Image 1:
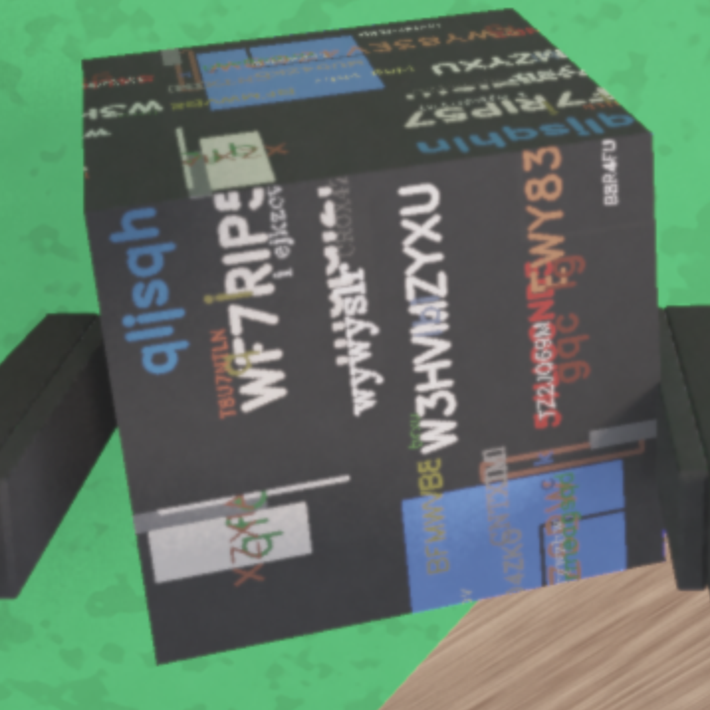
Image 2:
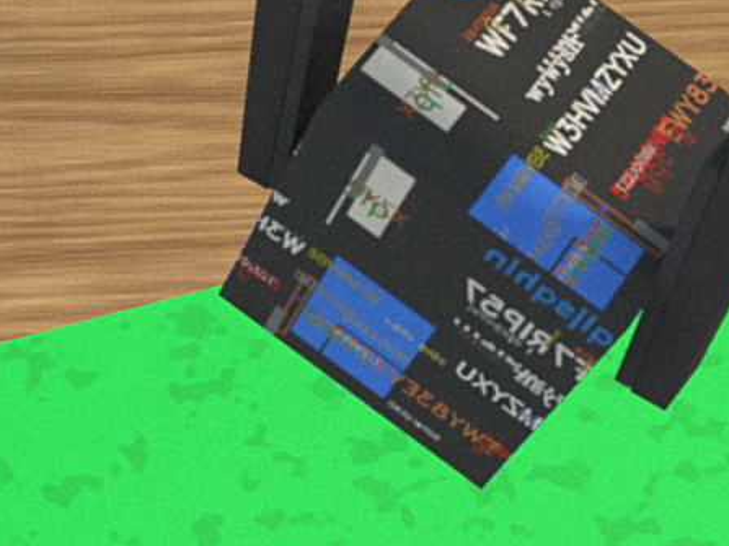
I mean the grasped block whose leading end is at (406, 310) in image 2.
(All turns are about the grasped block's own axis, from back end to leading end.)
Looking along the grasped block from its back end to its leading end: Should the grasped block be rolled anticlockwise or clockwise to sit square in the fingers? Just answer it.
clockwise
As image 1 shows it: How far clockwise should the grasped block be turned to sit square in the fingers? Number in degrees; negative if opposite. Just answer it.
14
